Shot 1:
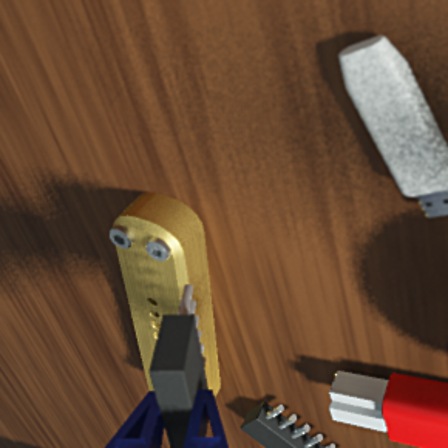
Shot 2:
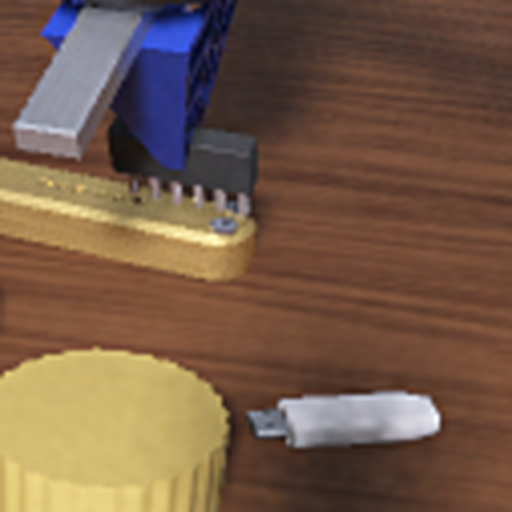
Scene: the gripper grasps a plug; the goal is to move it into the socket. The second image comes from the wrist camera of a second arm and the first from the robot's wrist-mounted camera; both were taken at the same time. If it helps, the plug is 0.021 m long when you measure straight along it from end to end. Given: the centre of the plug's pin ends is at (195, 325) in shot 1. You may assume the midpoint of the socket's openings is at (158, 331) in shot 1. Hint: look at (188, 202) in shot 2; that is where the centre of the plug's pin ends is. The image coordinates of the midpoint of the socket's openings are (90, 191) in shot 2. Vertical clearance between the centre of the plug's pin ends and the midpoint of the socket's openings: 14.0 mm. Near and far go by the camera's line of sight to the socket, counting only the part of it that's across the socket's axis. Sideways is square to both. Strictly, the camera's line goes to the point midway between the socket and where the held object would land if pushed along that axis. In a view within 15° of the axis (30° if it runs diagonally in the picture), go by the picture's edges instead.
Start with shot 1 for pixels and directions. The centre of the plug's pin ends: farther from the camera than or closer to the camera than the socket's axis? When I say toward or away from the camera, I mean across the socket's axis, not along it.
Closer

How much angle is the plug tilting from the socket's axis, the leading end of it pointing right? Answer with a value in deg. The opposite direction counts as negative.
-20

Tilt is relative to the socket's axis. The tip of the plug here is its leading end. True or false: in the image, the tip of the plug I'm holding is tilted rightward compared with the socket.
False

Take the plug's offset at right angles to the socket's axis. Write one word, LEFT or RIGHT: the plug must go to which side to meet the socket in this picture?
LEFT

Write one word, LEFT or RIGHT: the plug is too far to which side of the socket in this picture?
RIGHT

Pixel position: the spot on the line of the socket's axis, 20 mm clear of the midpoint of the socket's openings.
(112, 395)

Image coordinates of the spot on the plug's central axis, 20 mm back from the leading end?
(178, 416)

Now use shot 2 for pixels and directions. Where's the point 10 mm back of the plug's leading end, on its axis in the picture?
(184, 169)

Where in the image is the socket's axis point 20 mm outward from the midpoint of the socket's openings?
(92, 116)

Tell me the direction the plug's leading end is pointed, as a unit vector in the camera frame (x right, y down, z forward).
[0.15, 0.60, 0.79]

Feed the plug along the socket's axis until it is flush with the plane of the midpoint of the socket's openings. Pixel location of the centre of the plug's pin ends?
(184, 258)

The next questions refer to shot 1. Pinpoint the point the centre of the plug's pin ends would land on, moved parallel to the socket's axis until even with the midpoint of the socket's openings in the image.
(226, 277)

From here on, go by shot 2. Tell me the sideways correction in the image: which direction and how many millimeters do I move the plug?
Left, 23 mm

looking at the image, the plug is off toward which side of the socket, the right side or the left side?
the right side

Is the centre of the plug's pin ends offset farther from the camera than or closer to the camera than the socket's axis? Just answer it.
Closer

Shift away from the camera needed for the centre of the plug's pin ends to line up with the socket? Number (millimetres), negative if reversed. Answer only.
34
